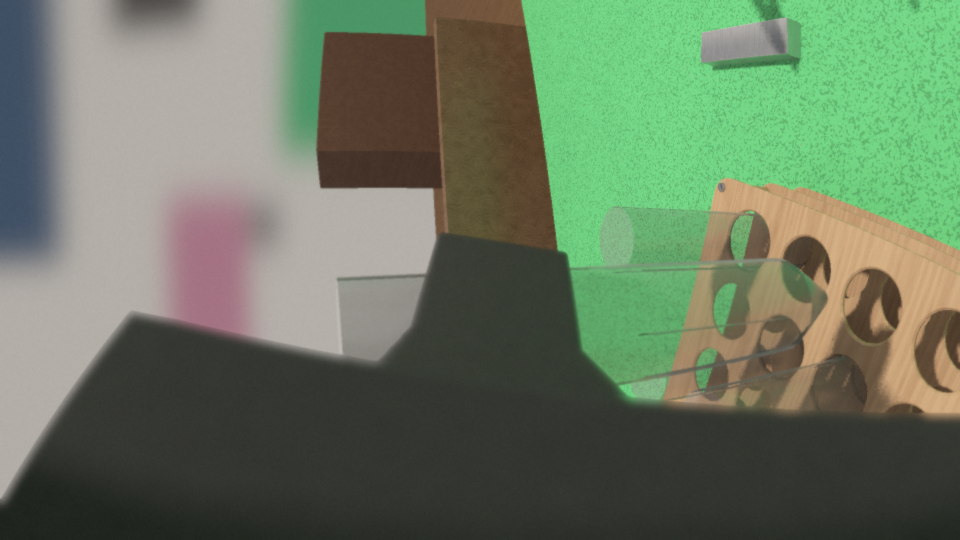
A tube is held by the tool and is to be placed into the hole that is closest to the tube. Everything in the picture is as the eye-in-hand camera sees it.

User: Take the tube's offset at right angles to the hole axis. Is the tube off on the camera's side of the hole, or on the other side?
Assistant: the camera's side
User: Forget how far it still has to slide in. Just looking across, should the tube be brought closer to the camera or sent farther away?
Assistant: farther away
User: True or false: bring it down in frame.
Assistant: True
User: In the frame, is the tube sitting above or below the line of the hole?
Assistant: Above
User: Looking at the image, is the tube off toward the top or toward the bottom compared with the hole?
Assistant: It's off toward the top of the image.
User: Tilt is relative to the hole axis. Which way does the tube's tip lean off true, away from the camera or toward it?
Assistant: Away
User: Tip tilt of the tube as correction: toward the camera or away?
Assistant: As correction, the tip should be tilted 2° toward the camera.
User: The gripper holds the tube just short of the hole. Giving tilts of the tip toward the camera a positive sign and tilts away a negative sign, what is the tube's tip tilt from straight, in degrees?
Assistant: -2°
